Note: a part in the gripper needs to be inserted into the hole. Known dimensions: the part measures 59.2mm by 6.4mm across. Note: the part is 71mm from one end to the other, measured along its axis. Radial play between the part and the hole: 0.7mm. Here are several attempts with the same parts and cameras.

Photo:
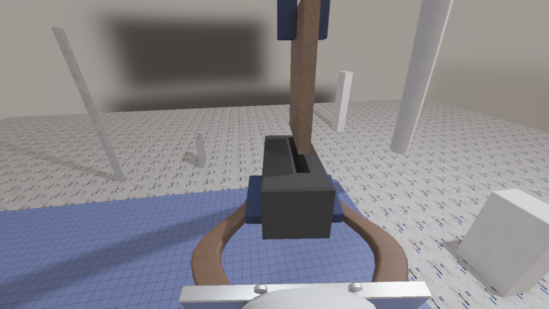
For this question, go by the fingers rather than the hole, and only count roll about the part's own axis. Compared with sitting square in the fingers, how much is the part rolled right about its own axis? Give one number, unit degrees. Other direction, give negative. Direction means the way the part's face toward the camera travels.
0
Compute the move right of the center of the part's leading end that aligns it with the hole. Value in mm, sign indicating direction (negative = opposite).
0.0
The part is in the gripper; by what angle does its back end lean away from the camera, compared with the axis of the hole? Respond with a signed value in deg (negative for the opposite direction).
0
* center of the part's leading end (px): (297, 136)
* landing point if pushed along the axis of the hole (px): (297, 151)
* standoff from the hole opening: 10.7 mm

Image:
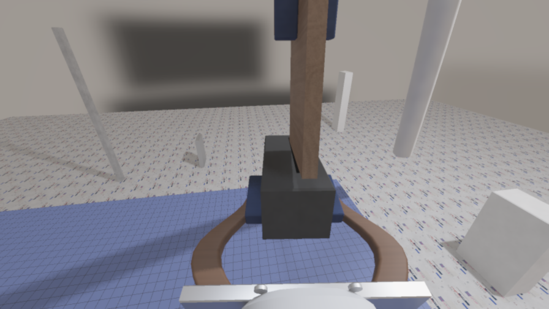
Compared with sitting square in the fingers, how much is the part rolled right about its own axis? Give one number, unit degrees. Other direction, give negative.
0
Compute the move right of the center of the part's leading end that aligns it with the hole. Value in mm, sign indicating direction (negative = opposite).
-1.8
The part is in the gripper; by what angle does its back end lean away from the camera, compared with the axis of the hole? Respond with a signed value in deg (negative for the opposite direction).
5
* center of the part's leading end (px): (299, 155)
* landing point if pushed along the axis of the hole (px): (299, 169)
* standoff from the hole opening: 8.8 mm

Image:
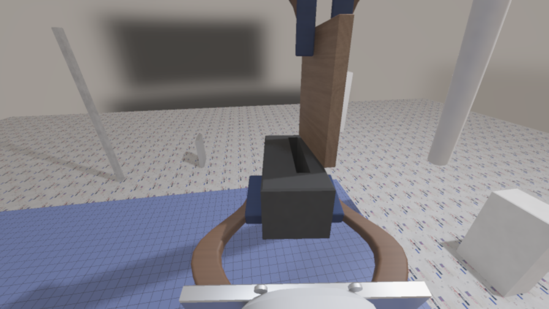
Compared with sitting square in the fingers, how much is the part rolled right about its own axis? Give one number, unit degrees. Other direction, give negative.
16
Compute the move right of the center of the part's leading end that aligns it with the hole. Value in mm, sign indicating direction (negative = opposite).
-10.9
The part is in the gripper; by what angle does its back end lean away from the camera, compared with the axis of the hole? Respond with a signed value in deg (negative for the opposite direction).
0
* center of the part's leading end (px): (313, 147)
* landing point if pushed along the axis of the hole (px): (313, 151)
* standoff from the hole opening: 2.5 mm

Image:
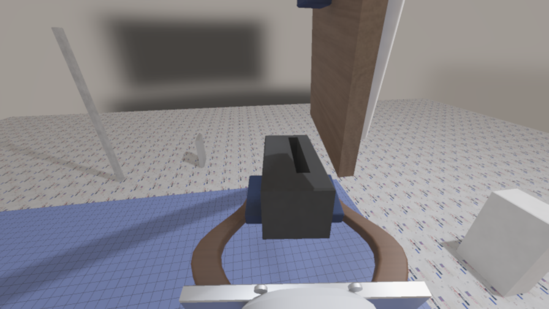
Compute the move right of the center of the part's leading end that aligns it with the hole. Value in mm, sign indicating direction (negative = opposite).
-17.0
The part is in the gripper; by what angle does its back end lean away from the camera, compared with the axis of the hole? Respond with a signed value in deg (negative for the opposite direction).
-14
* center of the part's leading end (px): (327, 138)
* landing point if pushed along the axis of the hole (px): (323, 170)
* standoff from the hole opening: 18.7 mm

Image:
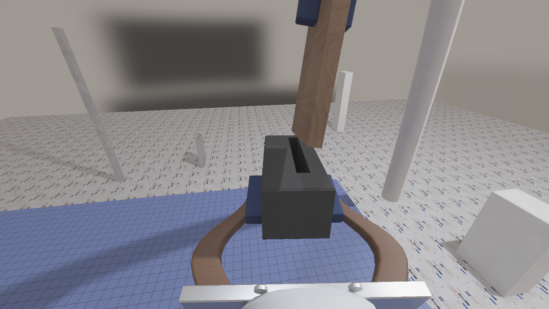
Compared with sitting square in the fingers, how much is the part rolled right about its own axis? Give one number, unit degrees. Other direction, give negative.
0
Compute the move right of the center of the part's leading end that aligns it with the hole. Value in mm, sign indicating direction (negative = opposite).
-3.1
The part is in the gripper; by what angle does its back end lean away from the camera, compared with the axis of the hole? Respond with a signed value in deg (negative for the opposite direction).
12
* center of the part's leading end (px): (302, 137)
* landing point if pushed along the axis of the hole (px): (301, 165)
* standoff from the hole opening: 17.3 mm

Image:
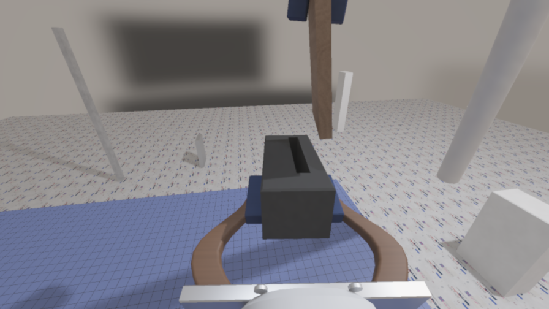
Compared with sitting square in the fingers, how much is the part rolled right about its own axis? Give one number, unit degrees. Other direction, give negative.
9
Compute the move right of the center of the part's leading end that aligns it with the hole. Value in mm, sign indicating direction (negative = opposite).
-14.1
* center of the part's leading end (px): (320, 123)
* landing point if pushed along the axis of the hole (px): (318, 151)
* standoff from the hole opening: 19.5 mm

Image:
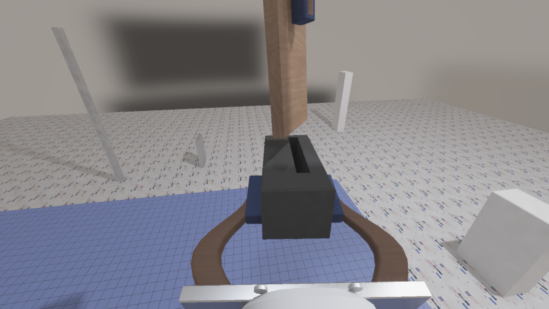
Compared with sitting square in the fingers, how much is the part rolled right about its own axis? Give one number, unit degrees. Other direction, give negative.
29
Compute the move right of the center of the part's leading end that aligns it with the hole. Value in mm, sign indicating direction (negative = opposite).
3.0
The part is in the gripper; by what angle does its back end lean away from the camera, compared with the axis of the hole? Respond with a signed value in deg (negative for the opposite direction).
5
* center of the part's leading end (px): (293, 127)
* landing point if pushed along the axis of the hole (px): (292, 152)
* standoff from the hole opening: 17.4 mm

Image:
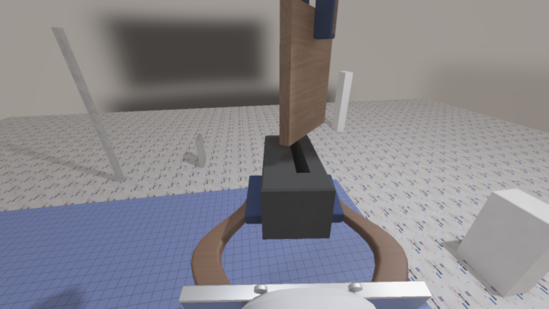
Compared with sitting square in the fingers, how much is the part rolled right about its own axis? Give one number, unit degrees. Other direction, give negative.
0
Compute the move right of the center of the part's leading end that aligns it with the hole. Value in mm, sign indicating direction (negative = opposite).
-4.9
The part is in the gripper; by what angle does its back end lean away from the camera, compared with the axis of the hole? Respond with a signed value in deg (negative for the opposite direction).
-1
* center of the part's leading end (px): (305, 132)
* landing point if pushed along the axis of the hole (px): (304, 147)
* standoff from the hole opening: 11.3 mm
